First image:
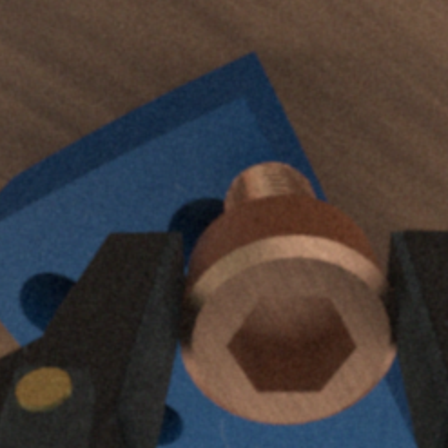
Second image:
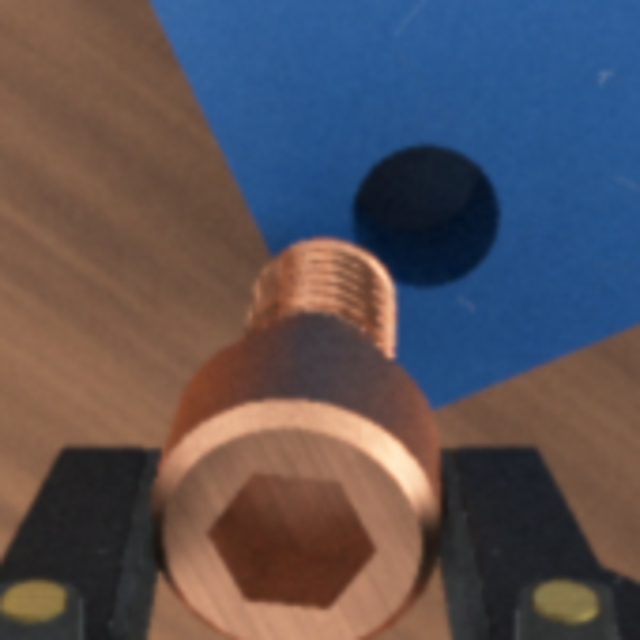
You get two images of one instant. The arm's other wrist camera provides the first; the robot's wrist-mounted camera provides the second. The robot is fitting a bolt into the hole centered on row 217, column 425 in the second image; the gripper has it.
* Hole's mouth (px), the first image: (210, 237)
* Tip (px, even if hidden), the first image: (270, 204)
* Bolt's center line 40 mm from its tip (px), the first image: (288, 323)
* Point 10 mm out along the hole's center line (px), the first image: (204, 266)
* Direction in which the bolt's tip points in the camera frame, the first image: [-0.08, -0.47, 0.88]
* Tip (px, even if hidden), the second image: (325, 300)
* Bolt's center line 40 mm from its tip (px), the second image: (296, 508)
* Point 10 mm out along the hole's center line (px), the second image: (433, 245)
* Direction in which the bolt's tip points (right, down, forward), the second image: [0.08, -0.29, 0.96]
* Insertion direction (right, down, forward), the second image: [0.00, -0.19, 0.98]
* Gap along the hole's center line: 3.6 mm
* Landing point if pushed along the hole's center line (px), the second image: (324, 289)
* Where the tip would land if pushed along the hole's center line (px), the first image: (270, 195)

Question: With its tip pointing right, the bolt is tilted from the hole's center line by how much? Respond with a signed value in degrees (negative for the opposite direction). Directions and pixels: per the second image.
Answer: 5

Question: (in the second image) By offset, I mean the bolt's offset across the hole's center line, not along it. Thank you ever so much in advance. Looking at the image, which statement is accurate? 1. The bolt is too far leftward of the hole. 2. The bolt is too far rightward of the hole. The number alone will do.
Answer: 1

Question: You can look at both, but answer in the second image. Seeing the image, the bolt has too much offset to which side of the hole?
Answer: The left

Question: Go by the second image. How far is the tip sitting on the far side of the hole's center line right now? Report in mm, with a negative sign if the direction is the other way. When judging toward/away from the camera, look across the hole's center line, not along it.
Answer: 6.8

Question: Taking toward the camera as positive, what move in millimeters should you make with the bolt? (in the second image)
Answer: 6.8 mm

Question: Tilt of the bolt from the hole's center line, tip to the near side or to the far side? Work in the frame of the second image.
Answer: Near side

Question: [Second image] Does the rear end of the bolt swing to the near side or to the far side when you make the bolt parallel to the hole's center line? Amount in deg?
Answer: Near side, 5°

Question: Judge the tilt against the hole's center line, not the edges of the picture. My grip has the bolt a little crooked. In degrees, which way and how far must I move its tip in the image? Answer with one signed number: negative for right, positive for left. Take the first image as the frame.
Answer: -3°

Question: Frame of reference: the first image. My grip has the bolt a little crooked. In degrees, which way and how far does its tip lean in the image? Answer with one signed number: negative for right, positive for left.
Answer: 3°
